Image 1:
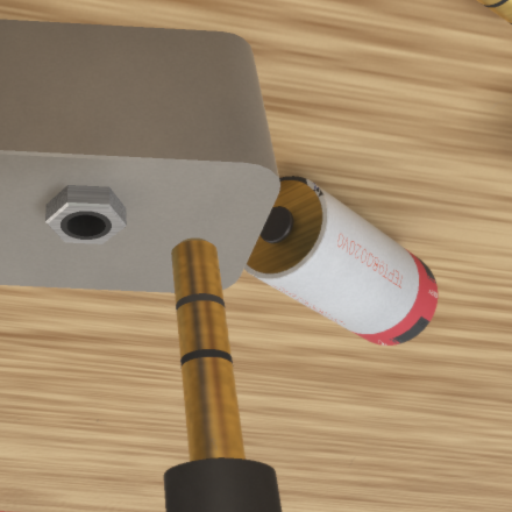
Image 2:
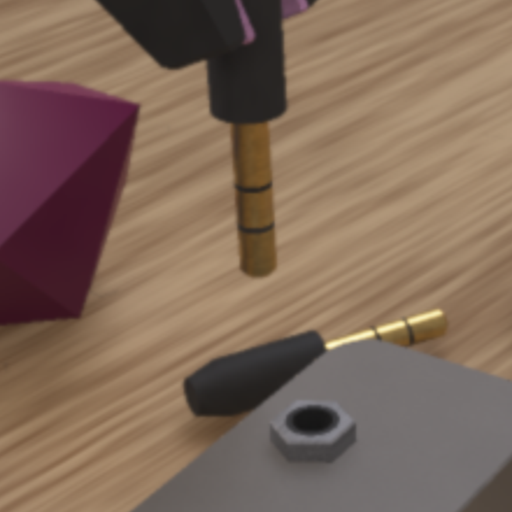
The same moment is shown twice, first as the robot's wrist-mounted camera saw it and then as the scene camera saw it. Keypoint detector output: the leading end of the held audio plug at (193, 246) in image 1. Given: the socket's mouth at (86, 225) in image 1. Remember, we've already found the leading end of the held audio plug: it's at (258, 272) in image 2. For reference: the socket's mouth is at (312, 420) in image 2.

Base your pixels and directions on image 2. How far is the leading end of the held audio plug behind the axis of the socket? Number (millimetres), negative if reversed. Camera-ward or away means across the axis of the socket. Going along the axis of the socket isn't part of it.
23
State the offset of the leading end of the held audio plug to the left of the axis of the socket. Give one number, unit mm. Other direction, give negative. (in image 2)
7
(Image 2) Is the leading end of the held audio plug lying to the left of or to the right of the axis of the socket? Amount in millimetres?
Left, 7 mm
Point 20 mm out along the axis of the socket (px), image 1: (84, 333)
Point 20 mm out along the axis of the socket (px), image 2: (307, 315)
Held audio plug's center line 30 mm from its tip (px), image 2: (248, 109)
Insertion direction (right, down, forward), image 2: [0.02, 0.85, 0.53]
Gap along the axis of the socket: 16 mm
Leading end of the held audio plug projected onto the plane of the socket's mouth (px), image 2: (264, 350)
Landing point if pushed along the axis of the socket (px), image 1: (184, 159)
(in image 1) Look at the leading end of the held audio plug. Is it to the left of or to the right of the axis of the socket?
Right
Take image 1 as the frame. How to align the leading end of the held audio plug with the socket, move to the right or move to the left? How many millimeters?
Left, 17 mm
